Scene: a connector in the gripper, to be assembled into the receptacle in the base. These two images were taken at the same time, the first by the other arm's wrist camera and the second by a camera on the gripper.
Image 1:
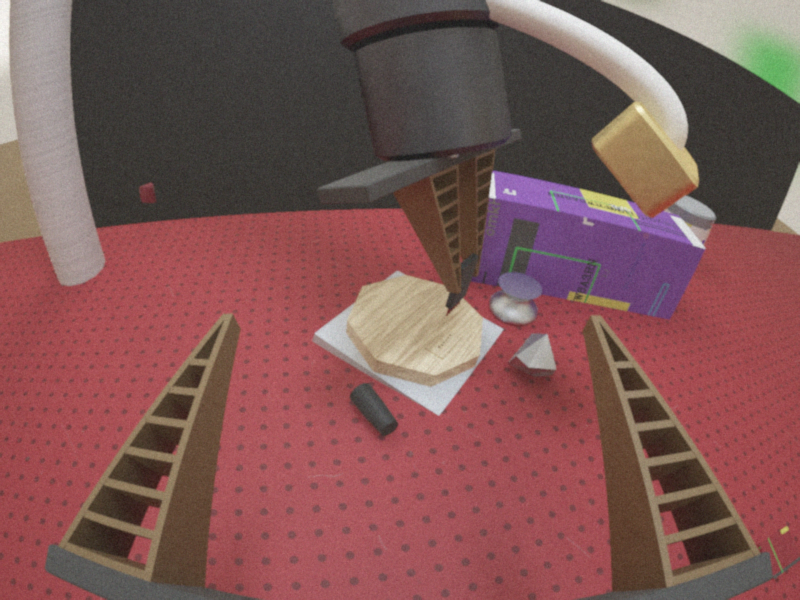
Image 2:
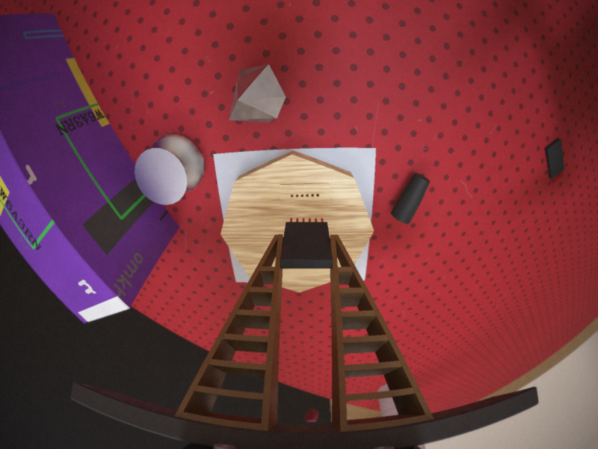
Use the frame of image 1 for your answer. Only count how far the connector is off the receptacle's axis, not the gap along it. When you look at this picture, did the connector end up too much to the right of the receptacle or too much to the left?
left
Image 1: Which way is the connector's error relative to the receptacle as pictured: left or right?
Left
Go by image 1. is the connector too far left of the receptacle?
yes
